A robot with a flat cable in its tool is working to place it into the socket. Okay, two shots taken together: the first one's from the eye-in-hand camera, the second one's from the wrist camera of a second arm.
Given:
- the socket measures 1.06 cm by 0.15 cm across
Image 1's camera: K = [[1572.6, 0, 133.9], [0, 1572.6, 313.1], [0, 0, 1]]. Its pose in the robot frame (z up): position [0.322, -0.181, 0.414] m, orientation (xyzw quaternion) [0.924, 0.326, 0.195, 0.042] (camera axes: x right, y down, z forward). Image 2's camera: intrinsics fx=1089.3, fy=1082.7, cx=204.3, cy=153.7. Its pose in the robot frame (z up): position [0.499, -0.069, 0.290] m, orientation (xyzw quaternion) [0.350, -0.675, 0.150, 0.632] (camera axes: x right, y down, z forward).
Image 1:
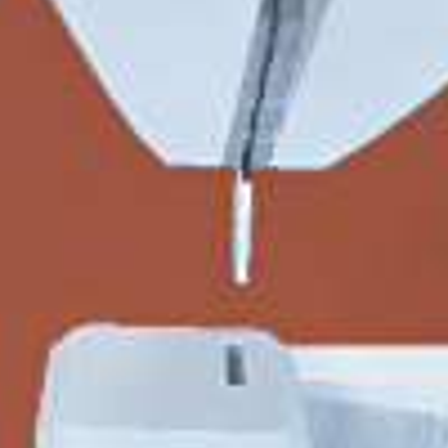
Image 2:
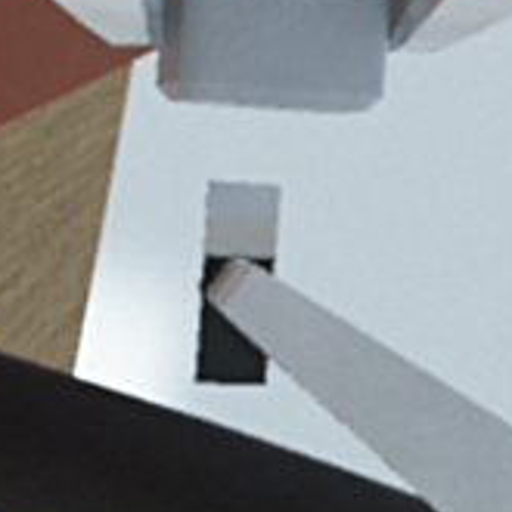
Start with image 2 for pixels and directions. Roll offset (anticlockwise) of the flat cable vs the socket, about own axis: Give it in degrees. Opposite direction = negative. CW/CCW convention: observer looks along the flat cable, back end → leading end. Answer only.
0
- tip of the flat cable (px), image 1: [239, 264]
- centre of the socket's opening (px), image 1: [234, 362]
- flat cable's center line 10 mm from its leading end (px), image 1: [244, 167]
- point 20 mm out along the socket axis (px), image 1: [244, 172]
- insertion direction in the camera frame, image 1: [-0.02, 0.92, 0.38]
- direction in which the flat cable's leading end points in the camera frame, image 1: [-0.02, 0.92, 0.38]
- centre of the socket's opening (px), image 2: [250, 104]
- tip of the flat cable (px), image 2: [244, 182]
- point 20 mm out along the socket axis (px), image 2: [239, 251]
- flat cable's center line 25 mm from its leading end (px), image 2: [231, 365]
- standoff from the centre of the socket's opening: 10.6 mm
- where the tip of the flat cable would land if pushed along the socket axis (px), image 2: [250, 104]
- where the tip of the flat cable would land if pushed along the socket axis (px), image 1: [234, 362]
